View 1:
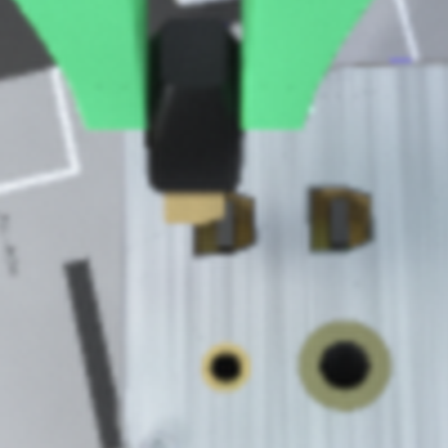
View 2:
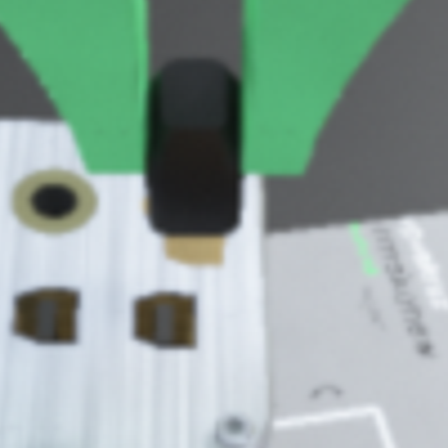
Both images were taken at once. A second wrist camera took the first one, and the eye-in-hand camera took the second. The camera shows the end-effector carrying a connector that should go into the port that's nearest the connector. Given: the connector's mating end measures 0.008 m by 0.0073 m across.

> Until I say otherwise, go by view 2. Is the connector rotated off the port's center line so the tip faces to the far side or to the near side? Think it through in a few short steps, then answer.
If it were straight, the connector would be seen about 41° from end-on
It's seen about 30° from end-on
Its back end leans 41 - 30 = 11° to the near side, so its tip points to the far side
Answer: far side

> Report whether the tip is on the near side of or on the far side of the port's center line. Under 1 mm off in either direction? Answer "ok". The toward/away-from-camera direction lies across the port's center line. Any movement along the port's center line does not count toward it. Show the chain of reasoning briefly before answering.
View 2: tip at (194, 239), port at (164, 319)
View 1: tip at (194, 196), port at (224, 222)
Let g be the gap along the axis, d the offset away from view 2's camera, and s the offset to the right in view 2
s ≈ 2.8 mm
In view 2 it looks 10.3 mm out along the axis: 0.6 g + 0.8 d - 0.01 s = 10.3
In view 1 it looks 3.7 mm out along the axis: 0.31 g - 0.93 d + 0.21 s = 3.7
Solving: g = 15.0 mm, d = 1.7 mm
Answer: far side

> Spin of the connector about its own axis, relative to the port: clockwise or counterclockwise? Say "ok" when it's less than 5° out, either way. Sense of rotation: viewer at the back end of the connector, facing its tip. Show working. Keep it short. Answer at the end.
Across its tip, its midline runs from (165, 239) to (223, 239)
Matched to the port, that would run from (165, 239) to (223, 239)
So it's rolled about 0°
Answer: ok

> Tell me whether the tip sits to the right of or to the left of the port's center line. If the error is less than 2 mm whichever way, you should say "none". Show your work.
Tip at (194, 239), port at (164, 319)
Gap along the axis ≈ 15.1 mm
Pushed straight in, it lands at (186, 312)
Its miss has a component of 21.2 px right
Scale that way ≈ 7.44 px/mm
Offset = 21.2 / 7.44 = 2.8 mm
Answer: right
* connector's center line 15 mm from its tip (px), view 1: (194, 130)
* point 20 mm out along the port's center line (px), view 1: (216, 171)
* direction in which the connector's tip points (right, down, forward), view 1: [0.00, 0.36, 0.93]
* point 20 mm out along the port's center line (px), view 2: (172, 220)
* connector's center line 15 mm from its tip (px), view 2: (194, 172)
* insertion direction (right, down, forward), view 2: [-0.07, 0.53, 0.85]
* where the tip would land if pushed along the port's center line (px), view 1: (202, 233)

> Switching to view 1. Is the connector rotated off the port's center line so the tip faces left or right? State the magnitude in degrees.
6° left

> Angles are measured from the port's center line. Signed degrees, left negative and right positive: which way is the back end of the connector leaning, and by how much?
+6°
